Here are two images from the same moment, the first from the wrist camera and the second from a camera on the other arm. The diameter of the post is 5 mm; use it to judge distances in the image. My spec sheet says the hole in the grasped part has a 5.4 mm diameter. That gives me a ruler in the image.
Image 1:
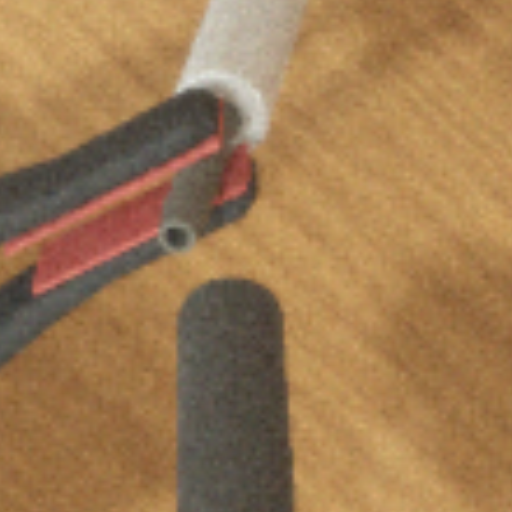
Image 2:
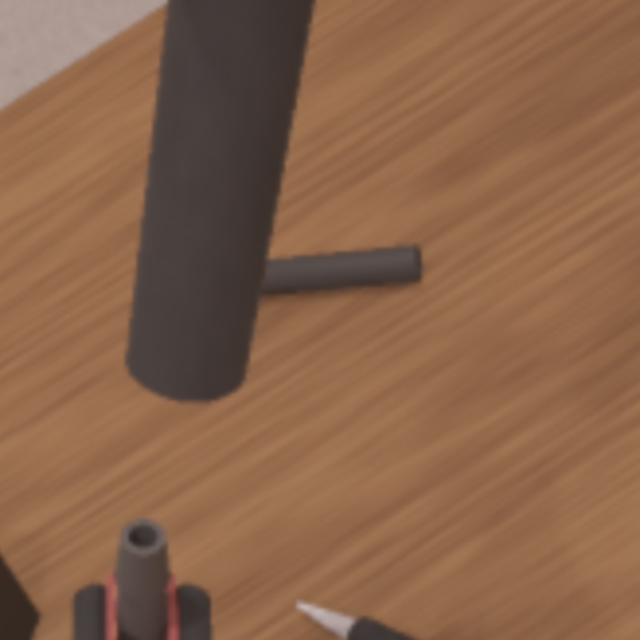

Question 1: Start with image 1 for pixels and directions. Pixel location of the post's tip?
[177, 237]

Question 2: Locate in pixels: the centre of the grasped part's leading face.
[230, 318]

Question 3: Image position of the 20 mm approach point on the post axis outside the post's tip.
[133, 361]

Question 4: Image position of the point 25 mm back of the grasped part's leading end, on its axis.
[236, 500]

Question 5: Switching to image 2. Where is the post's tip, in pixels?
[143, 536]

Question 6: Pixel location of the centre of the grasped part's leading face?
[185, 367]

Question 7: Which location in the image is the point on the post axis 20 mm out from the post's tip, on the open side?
[146, 364]

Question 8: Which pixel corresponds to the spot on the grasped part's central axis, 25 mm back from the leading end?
[230, 66]

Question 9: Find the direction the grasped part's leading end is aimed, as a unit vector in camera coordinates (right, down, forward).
[-0.09, 0.72, 0.68]

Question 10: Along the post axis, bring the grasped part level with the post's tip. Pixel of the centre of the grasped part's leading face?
[180, 474]

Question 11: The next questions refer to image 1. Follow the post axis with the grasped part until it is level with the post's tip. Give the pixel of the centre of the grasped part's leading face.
[253, 240]

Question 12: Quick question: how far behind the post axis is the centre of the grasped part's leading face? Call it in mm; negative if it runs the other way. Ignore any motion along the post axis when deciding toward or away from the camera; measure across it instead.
-2.5

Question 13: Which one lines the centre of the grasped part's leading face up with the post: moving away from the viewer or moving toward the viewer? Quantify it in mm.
Away, 2.5 mm

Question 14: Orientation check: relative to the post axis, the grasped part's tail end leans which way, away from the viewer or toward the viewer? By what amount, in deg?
Toward, 3 degrees

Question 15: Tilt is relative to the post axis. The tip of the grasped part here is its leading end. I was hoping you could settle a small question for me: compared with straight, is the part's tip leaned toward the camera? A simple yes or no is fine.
No

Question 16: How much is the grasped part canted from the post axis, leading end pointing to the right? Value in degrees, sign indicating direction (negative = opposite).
-11

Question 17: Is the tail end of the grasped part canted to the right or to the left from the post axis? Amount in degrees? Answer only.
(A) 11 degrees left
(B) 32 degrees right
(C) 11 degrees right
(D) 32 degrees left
C
